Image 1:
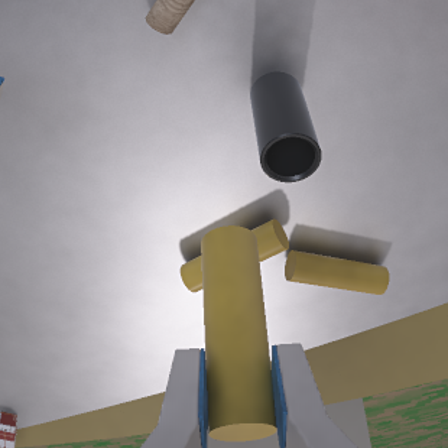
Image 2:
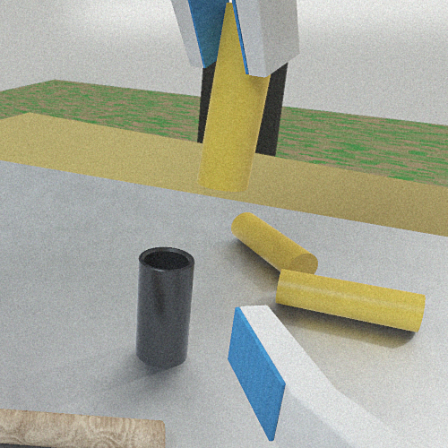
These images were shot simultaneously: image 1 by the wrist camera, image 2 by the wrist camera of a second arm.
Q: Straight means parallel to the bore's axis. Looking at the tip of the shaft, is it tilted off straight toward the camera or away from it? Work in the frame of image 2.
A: Toward
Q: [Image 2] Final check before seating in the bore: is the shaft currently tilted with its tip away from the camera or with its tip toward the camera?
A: It is tilted with its tip 6° toward the camera.
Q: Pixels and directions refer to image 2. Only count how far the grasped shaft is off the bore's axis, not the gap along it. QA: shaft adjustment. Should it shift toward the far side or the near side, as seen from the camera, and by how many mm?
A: Far side, 15 mm
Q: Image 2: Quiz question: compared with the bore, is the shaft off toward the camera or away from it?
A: Toward it
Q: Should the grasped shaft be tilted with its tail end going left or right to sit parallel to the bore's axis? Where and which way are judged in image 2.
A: Left
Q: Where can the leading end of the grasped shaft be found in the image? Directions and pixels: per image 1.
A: (229, 243)
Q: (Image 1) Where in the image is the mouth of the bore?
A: (291, 159)
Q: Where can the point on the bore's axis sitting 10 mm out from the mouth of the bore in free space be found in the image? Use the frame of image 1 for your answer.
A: (295, 178)
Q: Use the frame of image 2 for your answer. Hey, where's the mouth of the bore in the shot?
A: (166, 258)
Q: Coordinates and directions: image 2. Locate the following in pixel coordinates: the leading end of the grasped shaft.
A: (221, 184)
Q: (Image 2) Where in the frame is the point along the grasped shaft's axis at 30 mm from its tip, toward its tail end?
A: (239, 89)
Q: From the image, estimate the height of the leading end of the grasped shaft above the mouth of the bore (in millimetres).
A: 35 mm
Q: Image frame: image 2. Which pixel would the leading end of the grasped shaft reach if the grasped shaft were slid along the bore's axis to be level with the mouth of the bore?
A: (212, 281)
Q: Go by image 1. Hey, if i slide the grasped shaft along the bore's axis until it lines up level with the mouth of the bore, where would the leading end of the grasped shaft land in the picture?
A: (224, 165)
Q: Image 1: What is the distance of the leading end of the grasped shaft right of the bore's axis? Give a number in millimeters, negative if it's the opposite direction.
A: -22
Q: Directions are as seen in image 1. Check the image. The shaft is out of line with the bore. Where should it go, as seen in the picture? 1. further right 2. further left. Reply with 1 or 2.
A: 1
